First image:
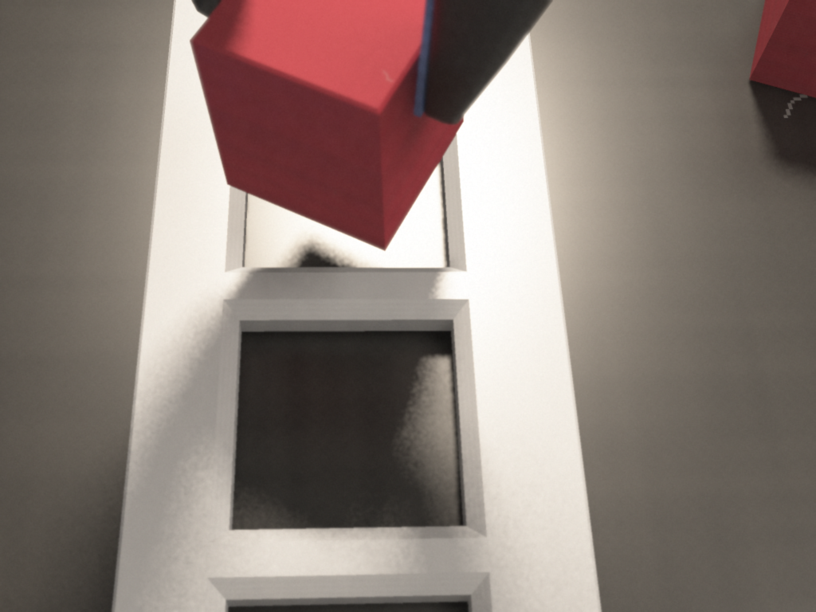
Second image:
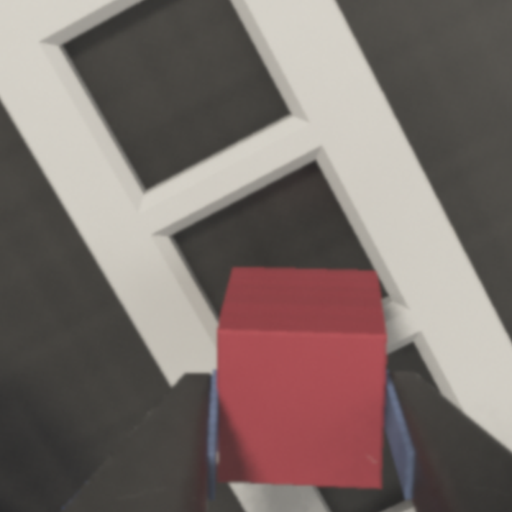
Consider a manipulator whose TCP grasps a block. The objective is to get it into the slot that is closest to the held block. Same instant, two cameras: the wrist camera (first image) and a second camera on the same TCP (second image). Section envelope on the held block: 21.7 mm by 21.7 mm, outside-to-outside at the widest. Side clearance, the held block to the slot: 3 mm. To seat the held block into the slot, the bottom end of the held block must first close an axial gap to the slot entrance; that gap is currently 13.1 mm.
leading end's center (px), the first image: (347, 154)
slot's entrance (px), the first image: (346, 174)
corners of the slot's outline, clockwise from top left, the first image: (249, 95), (440, 97), (451, 259), (240, 259)
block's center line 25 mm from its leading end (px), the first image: (334, 5)
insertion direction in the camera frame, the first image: [-0.06, 0.49, 0.87]
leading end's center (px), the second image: (303, 335)
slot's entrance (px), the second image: (281, 272)
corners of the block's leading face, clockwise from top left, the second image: (233, 266), (376, 270), (372, 402), (233, 397)
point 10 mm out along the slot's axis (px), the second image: (282, 292)
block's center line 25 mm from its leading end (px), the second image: (300, 410)
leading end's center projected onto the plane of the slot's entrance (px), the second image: (300, 306)
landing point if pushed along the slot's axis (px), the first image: (347, 213)
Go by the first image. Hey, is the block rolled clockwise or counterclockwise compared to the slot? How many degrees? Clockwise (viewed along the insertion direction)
clockwise, 29 degrees
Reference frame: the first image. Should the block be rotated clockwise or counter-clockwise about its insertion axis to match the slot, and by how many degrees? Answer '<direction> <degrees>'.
counter-clockwise 29
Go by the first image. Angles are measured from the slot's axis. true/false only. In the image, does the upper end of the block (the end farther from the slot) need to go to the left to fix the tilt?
false
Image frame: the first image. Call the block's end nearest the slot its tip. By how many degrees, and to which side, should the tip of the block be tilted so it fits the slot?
4° to the left
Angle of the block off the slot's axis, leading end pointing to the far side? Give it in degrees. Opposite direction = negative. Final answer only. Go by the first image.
0
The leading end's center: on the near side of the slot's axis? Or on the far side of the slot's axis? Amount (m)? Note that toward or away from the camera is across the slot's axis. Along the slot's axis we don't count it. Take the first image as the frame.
near side, 0.007 m
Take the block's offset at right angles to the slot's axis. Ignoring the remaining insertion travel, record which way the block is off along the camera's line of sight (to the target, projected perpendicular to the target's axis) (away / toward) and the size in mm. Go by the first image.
Toward, 7 mm
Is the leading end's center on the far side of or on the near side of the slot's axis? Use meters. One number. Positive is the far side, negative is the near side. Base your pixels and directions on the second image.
0.006
